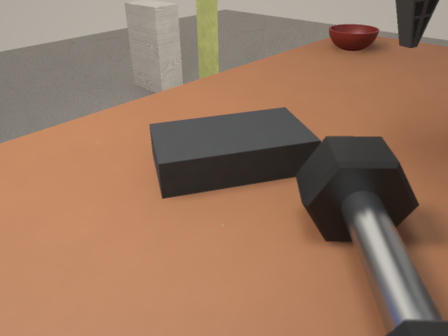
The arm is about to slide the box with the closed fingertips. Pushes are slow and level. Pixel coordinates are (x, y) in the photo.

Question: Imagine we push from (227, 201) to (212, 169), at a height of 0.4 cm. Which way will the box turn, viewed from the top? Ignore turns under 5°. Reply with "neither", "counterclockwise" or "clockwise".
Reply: clockwise
